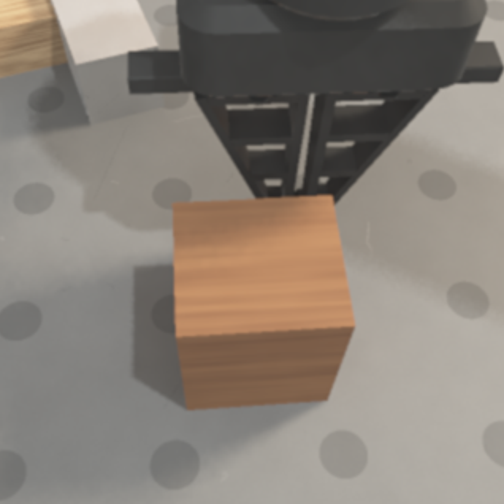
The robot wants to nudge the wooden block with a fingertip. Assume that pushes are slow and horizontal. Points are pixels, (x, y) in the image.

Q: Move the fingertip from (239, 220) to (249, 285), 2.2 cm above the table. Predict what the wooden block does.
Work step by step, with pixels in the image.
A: In the image, it goes mostly down.
The center of mass is at (255, 309). Projected to the push's height, it's at (254, 317).
The push's line passes through the center of mass.
Pushing down, through the center of mass, slides it with almost no turn.
Answer: It slides along with almost no turn.
